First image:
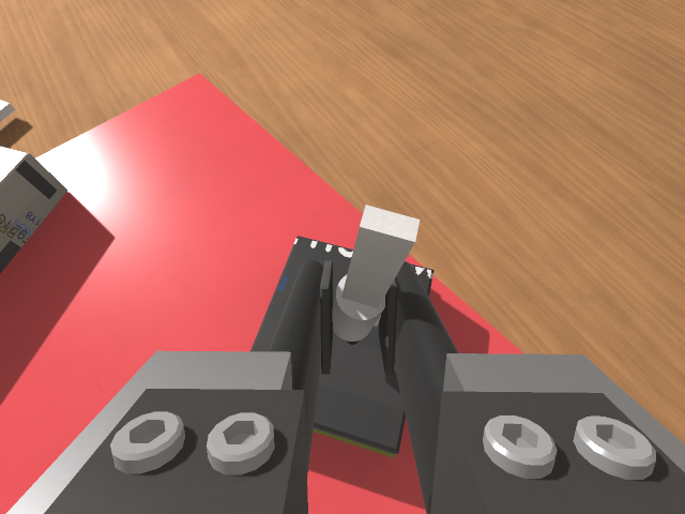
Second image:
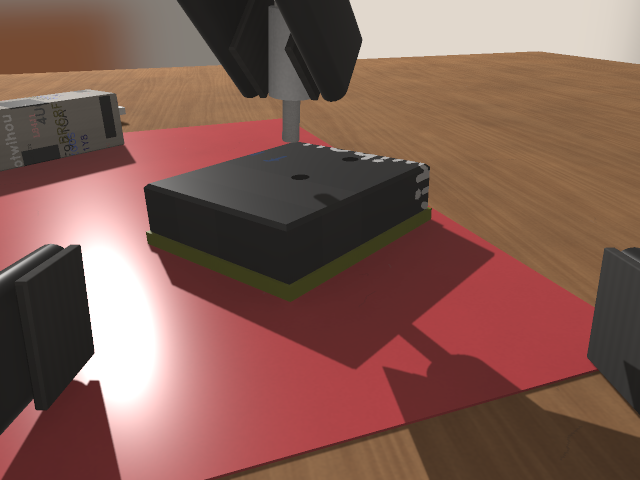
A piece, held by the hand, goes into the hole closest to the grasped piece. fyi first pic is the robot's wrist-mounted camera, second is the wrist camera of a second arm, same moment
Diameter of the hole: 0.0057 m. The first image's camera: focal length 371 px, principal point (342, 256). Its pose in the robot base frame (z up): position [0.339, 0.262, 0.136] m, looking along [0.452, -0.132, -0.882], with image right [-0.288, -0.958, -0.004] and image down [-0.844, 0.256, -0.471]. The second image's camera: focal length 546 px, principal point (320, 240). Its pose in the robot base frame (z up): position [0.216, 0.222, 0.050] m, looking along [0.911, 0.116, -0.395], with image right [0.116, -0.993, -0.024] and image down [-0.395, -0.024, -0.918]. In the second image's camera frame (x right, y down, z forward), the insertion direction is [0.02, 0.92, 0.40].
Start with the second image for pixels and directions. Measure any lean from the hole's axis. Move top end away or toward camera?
away

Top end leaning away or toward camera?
toward

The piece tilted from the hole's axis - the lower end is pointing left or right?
Left

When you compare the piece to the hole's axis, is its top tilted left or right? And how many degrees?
Right, 3.6°

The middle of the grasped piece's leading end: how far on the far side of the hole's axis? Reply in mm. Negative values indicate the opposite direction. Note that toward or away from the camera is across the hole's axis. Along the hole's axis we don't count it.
-0.3

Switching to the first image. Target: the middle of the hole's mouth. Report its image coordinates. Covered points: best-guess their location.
(352, 336)

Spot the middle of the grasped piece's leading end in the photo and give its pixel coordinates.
(347, 331)

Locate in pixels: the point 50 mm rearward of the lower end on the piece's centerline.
(370, 273)

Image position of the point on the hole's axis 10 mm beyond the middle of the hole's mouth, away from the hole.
(353, 328)

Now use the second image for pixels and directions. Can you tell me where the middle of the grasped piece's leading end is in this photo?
(290, 140)

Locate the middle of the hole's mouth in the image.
(300, 177)

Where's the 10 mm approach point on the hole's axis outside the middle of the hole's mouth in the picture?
(299, 144)

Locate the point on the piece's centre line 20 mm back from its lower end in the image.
(292, 70)

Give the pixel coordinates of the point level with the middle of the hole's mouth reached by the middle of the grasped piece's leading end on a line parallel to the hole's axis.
(292, 177)

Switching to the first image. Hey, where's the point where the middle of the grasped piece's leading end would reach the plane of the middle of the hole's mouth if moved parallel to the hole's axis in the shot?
(347, 340)
